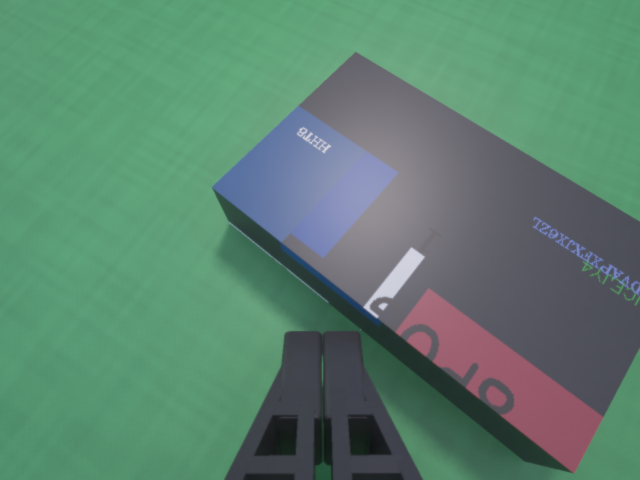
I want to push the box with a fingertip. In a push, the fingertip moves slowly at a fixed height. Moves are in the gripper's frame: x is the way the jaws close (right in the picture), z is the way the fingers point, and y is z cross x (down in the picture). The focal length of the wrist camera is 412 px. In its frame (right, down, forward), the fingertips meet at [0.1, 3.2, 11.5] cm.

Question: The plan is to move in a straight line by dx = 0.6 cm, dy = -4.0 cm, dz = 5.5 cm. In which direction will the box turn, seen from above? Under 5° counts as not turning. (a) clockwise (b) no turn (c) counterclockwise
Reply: a

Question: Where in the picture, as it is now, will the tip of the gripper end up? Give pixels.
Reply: [339, 149]

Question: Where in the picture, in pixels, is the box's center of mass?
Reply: [431, 235]

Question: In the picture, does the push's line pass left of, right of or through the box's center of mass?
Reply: Left of it

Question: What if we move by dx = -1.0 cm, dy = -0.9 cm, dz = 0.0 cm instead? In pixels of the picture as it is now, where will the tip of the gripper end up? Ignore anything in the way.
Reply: [283, 331]
